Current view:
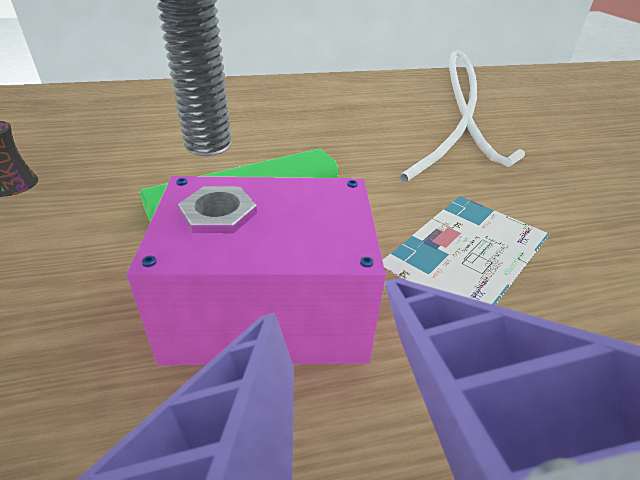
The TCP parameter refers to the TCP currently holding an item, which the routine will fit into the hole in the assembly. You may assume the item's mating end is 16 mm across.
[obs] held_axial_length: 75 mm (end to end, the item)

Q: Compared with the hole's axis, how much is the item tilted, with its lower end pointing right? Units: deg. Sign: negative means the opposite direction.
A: 0.8
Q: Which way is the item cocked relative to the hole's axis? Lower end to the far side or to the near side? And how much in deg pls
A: far side, 4.2 deg
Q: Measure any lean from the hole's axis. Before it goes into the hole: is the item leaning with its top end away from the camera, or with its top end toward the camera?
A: toward
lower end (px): (208, 144)
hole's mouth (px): (217, 203)
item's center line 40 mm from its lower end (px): (188, 15)
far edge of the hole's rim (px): (215, 192)
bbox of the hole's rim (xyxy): [194, 191, 239, 216]
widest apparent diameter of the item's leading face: 44 px
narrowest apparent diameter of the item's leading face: 22 px
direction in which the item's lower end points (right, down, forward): [-0.04, 0.73, 0.68]
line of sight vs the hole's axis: 56.5 deg
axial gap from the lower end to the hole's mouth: 22.8 mm
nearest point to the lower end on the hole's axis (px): (209, 146)
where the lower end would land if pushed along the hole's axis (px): (216, 201)
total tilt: 4.3 deg
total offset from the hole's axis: 1.6 mm
